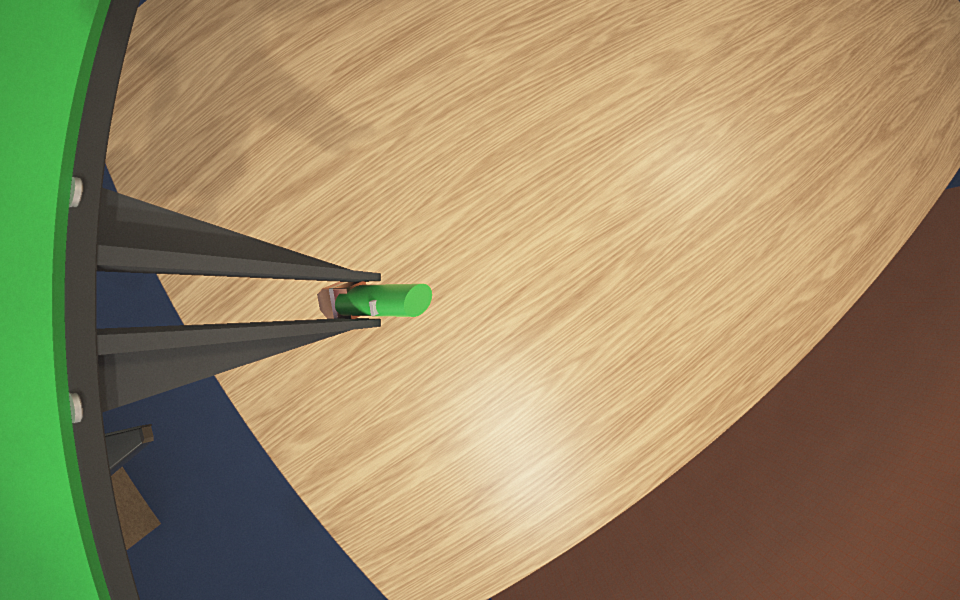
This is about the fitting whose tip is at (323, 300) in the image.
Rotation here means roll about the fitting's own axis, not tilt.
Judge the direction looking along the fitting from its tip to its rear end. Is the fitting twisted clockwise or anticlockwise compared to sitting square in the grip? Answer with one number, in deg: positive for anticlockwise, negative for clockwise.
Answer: -15

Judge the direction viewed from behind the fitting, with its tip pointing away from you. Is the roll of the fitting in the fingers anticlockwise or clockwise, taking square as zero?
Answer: anticlockwise

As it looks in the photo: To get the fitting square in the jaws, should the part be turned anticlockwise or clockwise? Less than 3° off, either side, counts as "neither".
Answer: clockwise
